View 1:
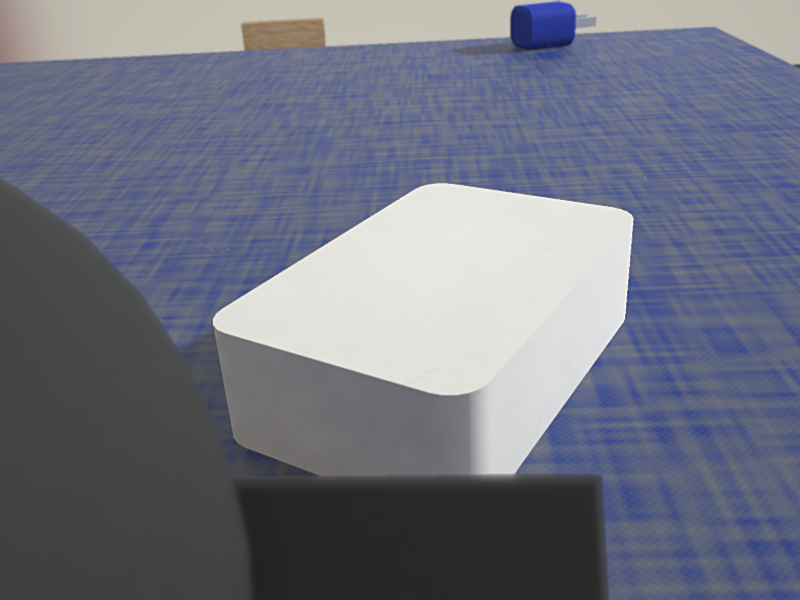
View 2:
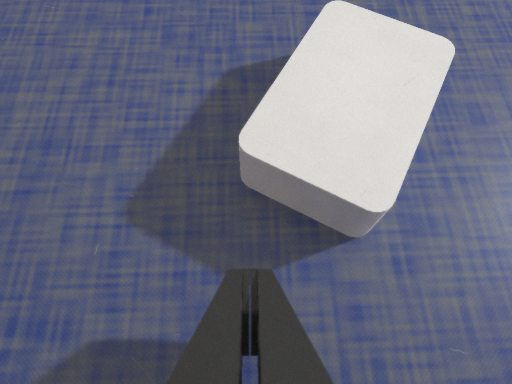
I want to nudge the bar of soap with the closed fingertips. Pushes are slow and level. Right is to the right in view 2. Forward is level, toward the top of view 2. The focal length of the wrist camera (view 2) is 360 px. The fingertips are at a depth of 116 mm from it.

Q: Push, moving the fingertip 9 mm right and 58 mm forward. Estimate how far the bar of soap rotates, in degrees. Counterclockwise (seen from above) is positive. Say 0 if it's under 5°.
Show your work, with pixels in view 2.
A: The push goes from [250, 288] to [274, 138].
In view 2, it goes mostly up.
The center of mass is at [346, 111]. Projected to the push's height, it's at [350, 100].
The push's line passes left of the center of mass.
Pushing up, left of the center of mass, turns it clockwise.
Answer: -11

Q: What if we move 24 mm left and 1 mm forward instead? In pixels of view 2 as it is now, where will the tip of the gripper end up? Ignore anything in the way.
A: [177, 285]

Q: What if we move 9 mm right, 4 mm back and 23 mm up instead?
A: [285, 288]

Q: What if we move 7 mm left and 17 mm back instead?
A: [227, 345]

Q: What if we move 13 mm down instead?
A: [250, 294]

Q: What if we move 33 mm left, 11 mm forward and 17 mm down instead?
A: [161, 268]
